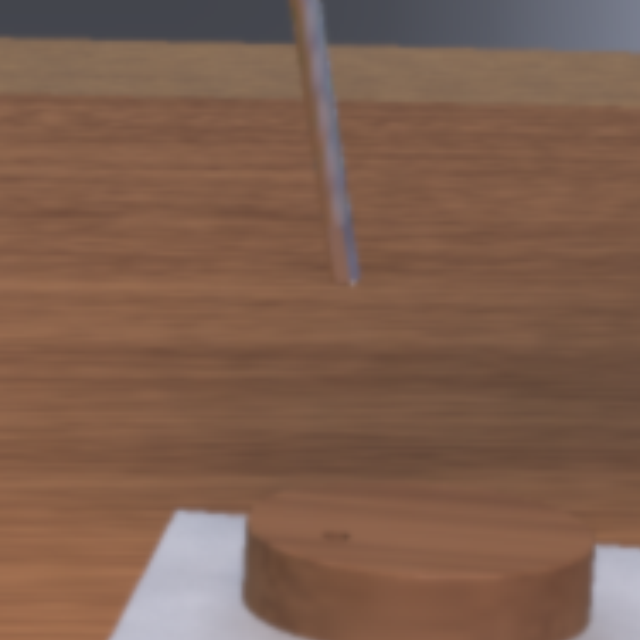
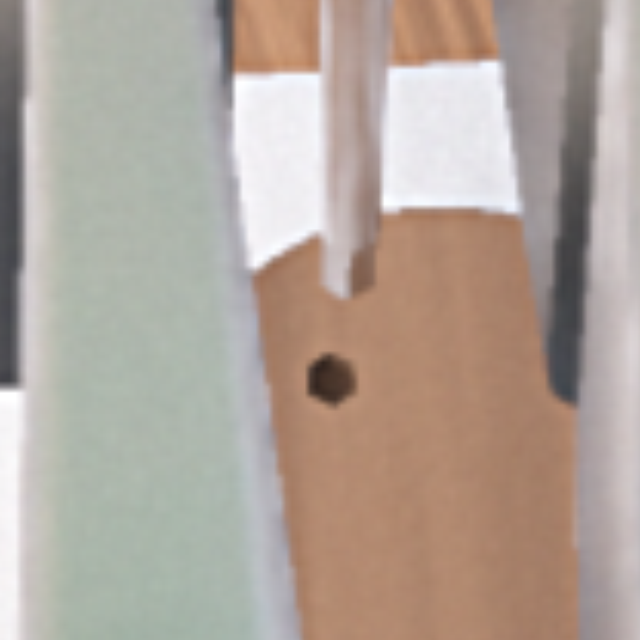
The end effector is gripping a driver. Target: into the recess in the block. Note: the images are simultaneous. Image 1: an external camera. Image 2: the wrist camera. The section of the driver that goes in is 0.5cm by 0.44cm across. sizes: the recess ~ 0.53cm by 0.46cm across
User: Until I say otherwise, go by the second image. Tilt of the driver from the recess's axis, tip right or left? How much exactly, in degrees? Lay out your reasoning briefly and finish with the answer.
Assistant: Tip at [348, 273]
30 mm back along its center line: [353, 110]
If it were straight, that would be at [363, 185]
The difference has a component of 8.0 px left
At about 13.63 px/mm, that's 8.0 / 13.63 = 0.6 mm
Its tail end leans asin(0.6 / 30) = 1° that way, so its tip points right
Answer: 1° right
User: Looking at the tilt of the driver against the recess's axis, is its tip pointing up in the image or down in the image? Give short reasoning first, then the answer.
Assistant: Tip at [348, 273]
30 mm back along its center line: [353, 110]
If it were straight, that would be at [363, 185]
The difference has a component of 77.1 px up in the image
At about 13.3 px/mm, that's 77.1 / 13.3 = 5.8 mm
Its tail end leans asin(5.8 / 30) = 11° that way, so its tip points down in the image
Answer: Down
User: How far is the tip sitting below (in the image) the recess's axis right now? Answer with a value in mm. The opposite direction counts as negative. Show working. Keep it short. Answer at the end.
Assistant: Tip at [348, 273], recess at [331, 379]
Gap along the axis ≈ 43.9 mm
Pushed straight in, it lands at [331, 371]
Its miss has a component of 7.6 px up in the image
Scale that way ≈ 10.6 px/mm
Offset = 7.6 / 10.6 = 0.7 mm
Answer: -0.7
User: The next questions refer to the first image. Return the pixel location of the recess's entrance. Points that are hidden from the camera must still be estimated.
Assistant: [335, 535]
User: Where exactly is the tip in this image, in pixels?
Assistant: [345, 282]
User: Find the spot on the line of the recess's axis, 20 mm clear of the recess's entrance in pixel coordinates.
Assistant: [342, 421]
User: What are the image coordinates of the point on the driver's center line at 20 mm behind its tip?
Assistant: [328, 164]
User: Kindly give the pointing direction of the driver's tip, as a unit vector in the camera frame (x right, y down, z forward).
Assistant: [0.16, 0.97, 0.20]
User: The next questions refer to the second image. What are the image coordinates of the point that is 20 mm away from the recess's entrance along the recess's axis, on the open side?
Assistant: [338, 338]
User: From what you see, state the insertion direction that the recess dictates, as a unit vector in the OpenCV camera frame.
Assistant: [0.02, 0.42, 0.91]
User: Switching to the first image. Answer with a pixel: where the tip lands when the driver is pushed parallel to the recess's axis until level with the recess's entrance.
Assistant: [331, 535]
